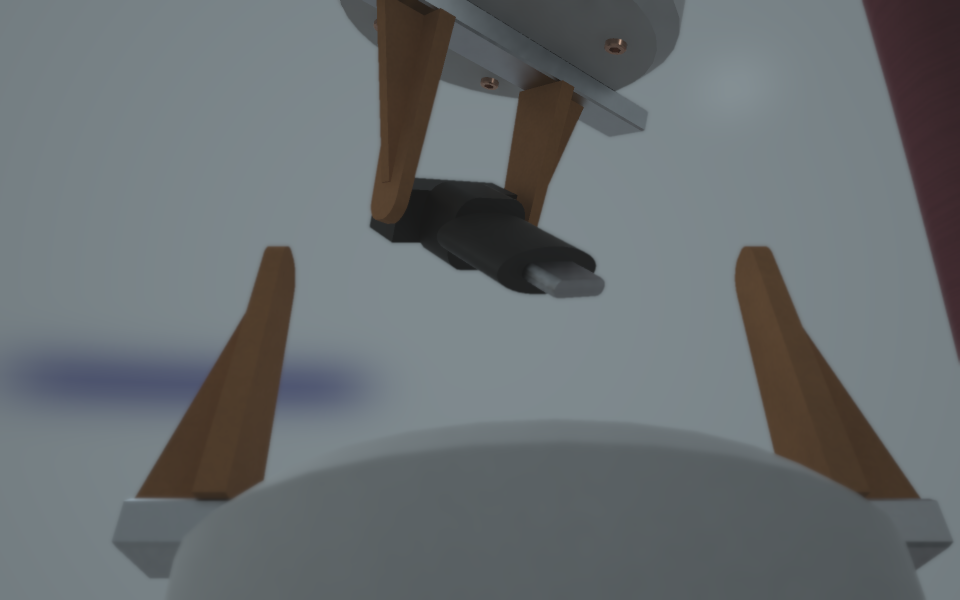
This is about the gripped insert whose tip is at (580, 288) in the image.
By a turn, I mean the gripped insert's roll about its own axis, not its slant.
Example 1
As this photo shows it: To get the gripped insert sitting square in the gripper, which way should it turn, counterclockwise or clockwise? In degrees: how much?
15° clockwise
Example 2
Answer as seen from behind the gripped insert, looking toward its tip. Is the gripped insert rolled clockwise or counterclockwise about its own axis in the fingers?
Clockwise
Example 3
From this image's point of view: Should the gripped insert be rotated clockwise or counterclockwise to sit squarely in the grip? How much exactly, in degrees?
15° clockwise
